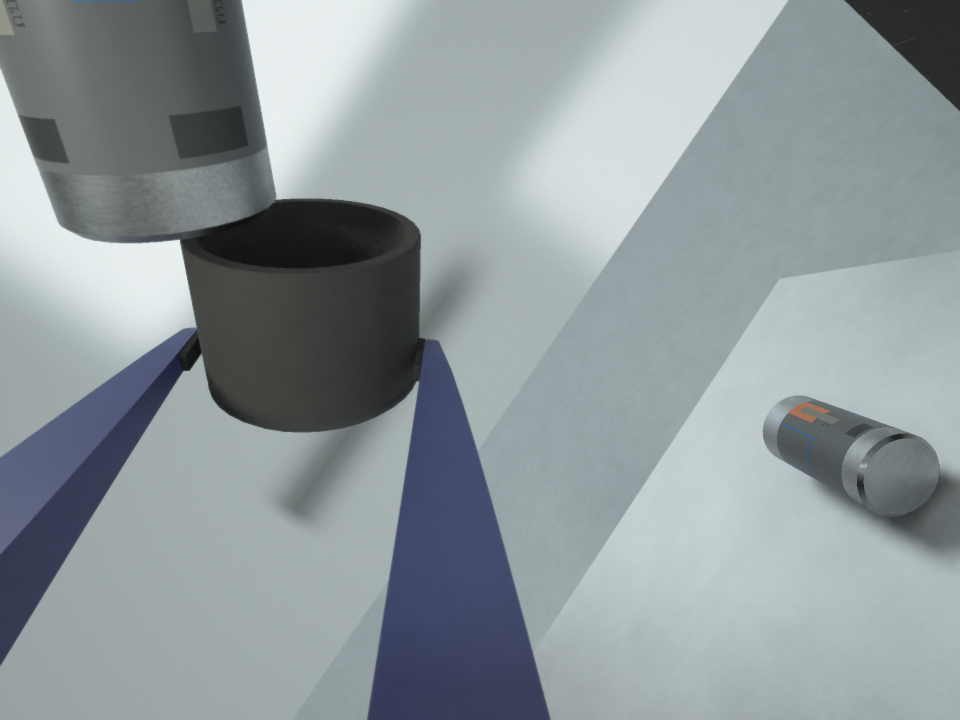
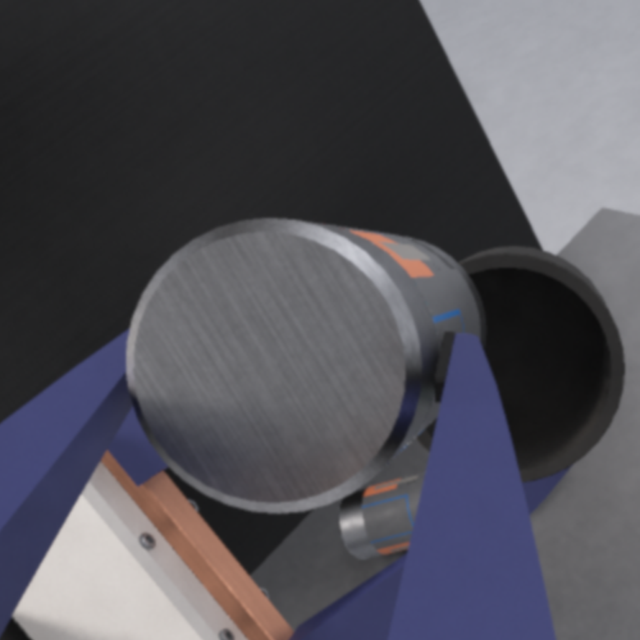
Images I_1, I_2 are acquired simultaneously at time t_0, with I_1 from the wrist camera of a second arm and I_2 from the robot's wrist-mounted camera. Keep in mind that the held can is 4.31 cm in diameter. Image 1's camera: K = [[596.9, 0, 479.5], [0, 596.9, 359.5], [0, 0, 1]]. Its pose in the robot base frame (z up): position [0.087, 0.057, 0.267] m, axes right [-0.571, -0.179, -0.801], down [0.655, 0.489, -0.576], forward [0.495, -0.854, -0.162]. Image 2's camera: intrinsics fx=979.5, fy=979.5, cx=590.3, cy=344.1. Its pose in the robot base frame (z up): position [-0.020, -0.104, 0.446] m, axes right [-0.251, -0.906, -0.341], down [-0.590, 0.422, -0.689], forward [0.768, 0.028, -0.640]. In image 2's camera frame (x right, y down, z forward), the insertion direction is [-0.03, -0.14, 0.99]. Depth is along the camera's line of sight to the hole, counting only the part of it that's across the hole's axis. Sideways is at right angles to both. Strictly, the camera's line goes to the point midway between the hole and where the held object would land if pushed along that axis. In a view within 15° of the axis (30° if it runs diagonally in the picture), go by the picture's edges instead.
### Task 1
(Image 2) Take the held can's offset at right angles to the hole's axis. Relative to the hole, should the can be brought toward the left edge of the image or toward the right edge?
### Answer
It should be brought toward the right edge.
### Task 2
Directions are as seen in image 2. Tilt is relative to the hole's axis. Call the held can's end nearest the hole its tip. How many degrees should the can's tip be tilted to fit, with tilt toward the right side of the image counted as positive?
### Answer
-2.2°
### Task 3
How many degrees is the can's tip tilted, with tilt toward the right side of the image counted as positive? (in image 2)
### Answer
2.2°
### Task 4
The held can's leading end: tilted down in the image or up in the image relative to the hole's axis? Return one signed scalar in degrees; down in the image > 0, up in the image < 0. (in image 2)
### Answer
+3.5
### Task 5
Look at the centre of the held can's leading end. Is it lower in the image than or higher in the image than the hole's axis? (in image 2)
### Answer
Higher
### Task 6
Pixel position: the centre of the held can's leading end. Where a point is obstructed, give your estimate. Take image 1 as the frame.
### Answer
(175, 213)
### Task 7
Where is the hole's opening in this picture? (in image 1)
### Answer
(305, 230)
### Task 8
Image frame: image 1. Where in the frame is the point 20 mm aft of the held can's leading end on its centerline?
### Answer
(149, 116)
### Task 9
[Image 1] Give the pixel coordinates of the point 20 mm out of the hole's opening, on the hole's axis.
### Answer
(298, 146)
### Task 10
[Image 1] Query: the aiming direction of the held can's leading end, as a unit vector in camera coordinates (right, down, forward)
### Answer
[0.01, 0.86, 0.50]
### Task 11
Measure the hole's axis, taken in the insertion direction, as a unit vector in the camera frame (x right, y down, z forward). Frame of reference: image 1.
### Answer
[-0.07, 0.86, 0.51]
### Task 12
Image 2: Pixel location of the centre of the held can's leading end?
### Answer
(394, 329)
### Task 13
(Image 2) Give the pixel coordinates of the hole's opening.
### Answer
(508, 370)
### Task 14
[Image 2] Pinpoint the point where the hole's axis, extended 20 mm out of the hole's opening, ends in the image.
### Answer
(504, 385)
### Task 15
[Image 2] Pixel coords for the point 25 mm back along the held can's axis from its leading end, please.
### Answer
(370, 337)
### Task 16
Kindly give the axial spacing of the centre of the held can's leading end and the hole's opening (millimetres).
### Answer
7.0
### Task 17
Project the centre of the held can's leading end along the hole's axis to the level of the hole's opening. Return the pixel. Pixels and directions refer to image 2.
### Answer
(399, 325)
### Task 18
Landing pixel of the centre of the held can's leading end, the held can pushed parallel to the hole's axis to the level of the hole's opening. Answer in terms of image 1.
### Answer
(181, 244)
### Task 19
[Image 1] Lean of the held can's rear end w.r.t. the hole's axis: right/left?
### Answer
Left
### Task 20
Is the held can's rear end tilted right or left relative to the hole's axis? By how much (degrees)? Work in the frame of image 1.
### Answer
3.8° left
